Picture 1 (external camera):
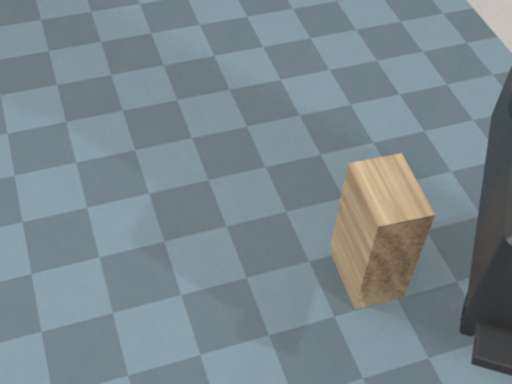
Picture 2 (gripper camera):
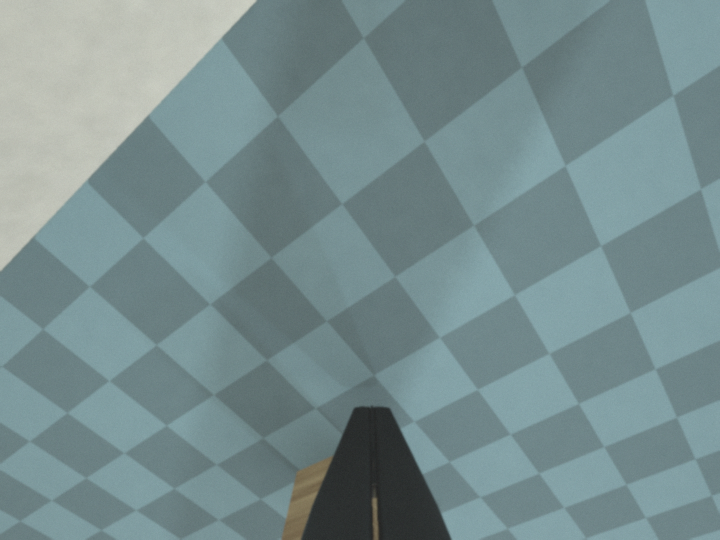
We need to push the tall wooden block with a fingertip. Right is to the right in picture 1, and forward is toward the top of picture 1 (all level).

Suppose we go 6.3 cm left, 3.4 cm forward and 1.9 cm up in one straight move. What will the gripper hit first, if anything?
The tall wooden block
